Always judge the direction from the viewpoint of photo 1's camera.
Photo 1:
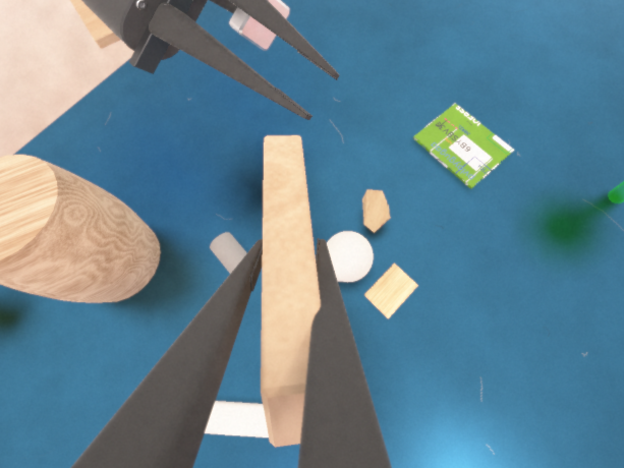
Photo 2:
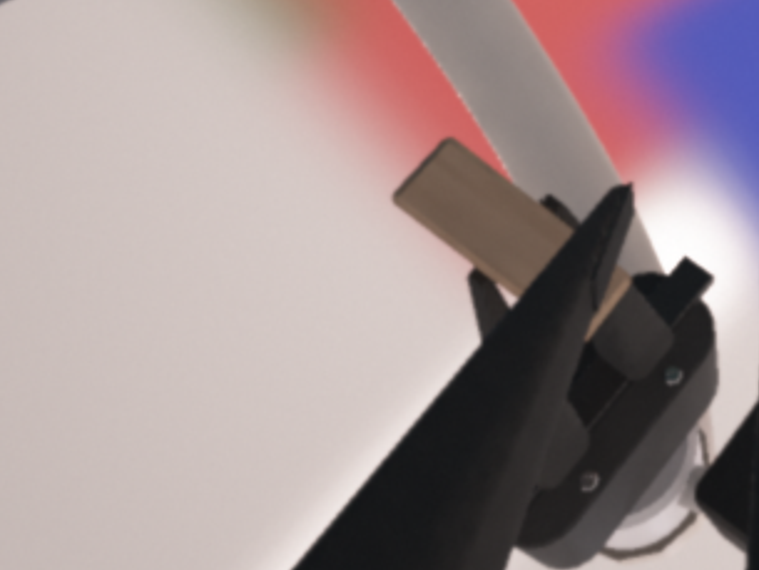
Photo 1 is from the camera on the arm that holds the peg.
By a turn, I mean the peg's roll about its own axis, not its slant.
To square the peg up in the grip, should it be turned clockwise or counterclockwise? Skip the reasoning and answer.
counterclockwise
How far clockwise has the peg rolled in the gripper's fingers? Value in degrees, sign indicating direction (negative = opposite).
4
